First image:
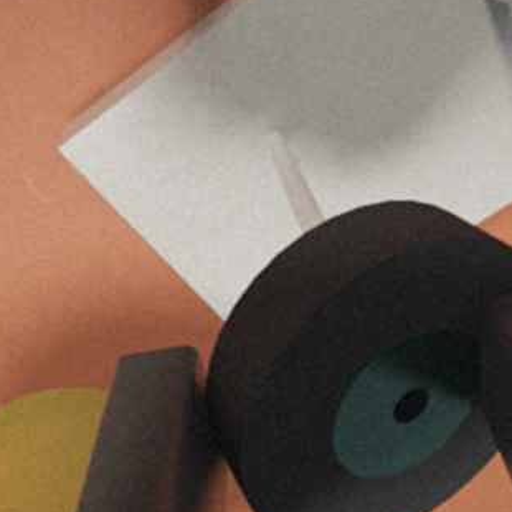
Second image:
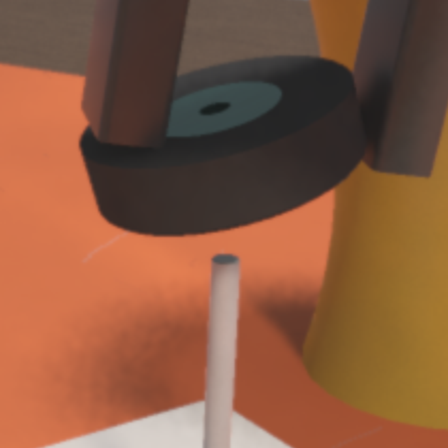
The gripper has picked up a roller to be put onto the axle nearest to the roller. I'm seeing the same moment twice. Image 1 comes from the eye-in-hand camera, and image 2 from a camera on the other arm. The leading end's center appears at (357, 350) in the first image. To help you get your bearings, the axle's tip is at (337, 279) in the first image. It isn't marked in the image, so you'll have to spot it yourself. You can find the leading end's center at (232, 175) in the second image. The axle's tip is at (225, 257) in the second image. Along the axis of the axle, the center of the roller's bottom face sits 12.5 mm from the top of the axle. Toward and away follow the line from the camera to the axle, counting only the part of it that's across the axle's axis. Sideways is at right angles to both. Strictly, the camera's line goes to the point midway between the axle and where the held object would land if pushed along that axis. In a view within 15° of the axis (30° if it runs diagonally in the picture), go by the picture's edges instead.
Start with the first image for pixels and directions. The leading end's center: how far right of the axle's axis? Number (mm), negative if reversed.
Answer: -1.5
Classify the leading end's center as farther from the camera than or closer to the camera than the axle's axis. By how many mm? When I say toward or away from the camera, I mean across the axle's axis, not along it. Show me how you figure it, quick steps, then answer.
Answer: The first image: leading end at (357, 350), axle at (337, 279)
The second image: leading end at (232, 175), axle at (225, 257)
Let g be the gap along the axis, d the offset away from the first image's camera, and s the offset to the right in the first image
s ≈ -1.5 mm
In the first image it looks 9.4 mm out along the axis: 0.61 g + 0.8 d + 0.01 s = 9.4
In the second image it looks 12.6 mm out along the axis: 0.93 g + 0.32 d - 0.16 s = 12.6
Solving: g = 12.5 mm, d = 2.2 mm
=> 2.2 mm farther
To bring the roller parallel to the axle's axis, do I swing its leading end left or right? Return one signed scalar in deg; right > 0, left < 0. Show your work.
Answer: Leading end at (357, 350)
10 mm back along its center line: (405, 399)
If it were straight, that would be at (382, 408)
The difference has a component of 24.2 px right
At about 8.72 px/mm, that's 24.2 / 8.72 = 2.8 mm
Its tail end leans asin(2.8 / 10) = 16° that way, so its leading end points left
=> 16
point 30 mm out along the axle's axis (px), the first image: (412, 442)
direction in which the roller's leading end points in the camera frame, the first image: [-0.40, -0.40, 0.82]
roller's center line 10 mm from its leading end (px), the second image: (216, 115)
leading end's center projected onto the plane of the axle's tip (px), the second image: (228, 251)
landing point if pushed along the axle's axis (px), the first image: (333, 295)
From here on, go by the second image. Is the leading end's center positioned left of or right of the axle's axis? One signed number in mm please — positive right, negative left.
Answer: 0.3
